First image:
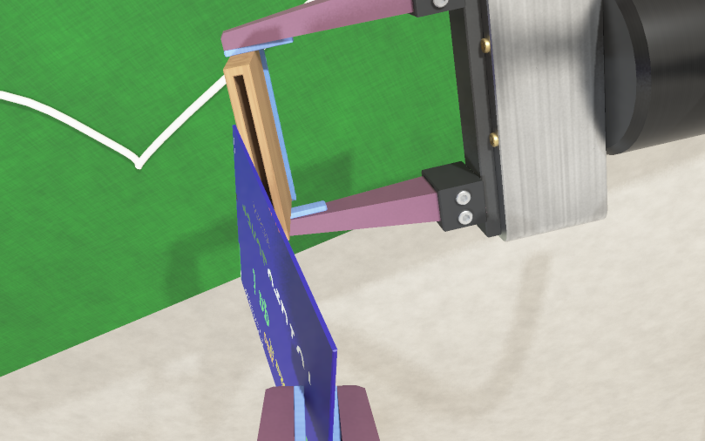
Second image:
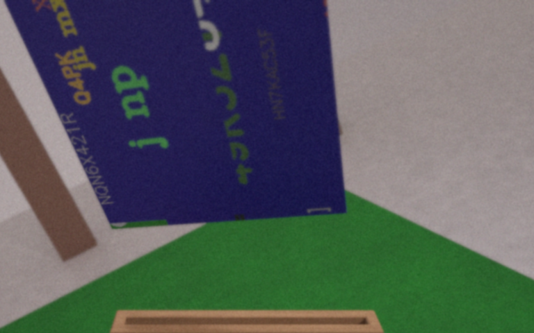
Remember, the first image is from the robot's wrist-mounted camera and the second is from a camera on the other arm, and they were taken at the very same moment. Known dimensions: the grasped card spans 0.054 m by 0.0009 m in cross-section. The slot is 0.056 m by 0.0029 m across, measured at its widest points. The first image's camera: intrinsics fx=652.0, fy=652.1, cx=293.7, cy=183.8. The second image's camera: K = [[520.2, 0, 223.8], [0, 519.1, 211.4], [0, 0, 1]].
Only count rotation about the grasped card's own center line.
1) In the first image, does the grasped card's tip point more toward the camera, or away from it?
Away
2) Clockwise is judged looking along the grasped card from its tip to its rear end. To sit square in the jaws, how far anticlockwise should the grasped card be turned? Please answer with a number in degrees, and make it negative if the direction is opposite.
-0.4
